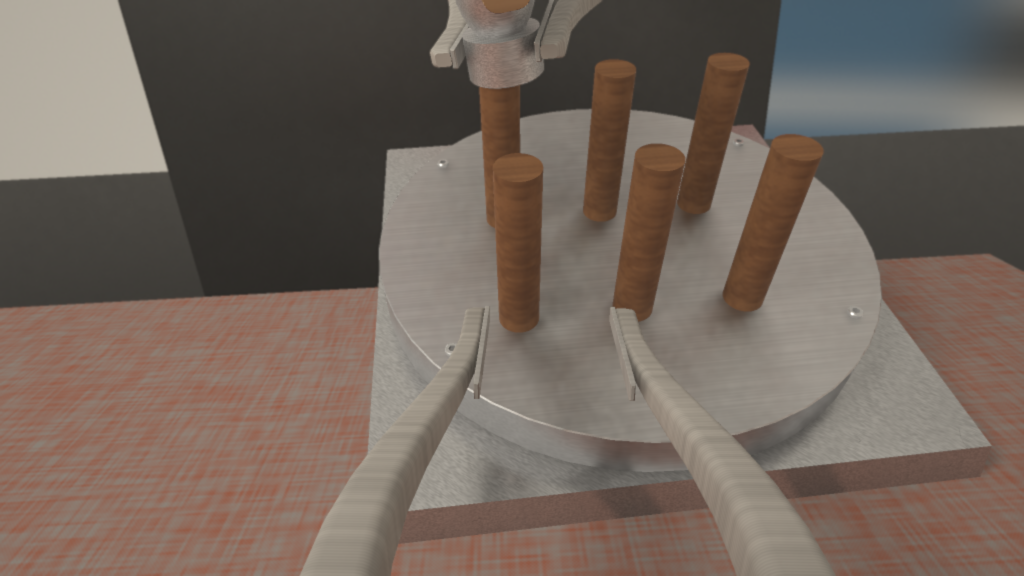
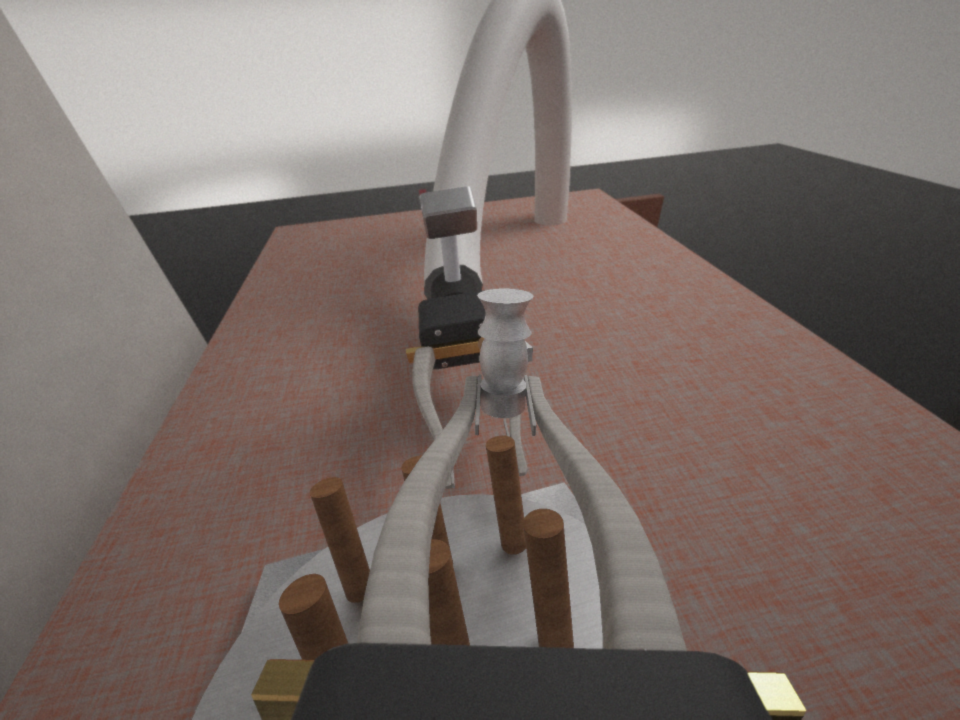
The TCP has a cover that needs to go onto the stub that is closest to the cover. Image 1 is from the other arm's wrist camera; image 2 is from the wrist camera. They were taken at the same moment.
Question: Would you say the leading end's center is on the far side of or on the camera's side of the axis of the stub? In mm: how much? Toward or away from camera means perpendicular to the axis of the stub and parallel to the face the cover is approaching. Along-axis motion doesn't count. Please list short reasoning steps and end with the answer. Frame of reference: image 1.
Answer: Image 1: leading end at (507, 73), stub at (517, 167)
Image 2: leading end at (502, 406), stub at (500, 443)
Let g be the gap along the axis, d the offset away from image 1's camera, and s the offset to the right in image 1
s ≈ -2.6 mm
In image 1 it looks 23.6 mm out along the axis: 0.83 g + 0.56 d + 0.01 s = 23.6
In image 2 it looks 15.3 mm out along the axis: 0.85 g - 0.53 d - 0.05 s = 15.3
Solving: g = 22.9 mm, d = 8.2 mm
Answer: 8.2 mm to the far side

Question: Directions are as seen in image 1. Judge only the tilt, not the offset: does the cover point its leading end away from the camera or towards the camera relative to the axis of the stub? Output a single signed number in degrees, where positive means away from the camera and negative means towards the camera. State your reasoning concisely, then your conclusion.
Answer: If it were straight, the cover would be seen about 64° from end-on
It's seen about 69° from end-on
Its back end leans 69 - 64 = 5° away from the camera, so its leading end points towards the camera
Answer: -5

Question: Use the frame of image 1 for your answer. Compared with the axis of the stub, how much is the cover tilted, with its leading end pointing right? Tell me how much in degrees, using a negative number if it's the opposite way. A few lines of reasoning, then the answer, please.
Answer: Leading end at (507, 73)
10 mm back along its center line: (501, 33)
If it were straight, that would be at (506, 34)
The difference has a component of 5.0 px left
At about 4.07 px/mm, that's 5.0 / 4.07 = 1.2 mm
Its back end leans asin(1.2 / 10) = 7° that way, so its leading end points right
Answer: +7
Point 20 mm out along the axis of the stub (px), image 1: (517, 99)
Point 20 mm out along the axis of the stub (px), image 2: (494, 405)
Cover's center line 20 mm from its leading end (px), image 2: (503, 364)
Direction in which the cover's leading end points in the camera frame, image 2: [0.00, 0.91, 0.41]
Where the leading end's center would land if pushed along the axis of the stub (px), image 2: (508, 451)
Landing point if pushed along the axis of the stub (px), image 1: (508, 150)

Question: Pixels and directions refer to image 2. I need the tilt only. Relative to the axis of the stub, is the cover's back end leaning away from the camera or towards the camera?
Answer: Towards
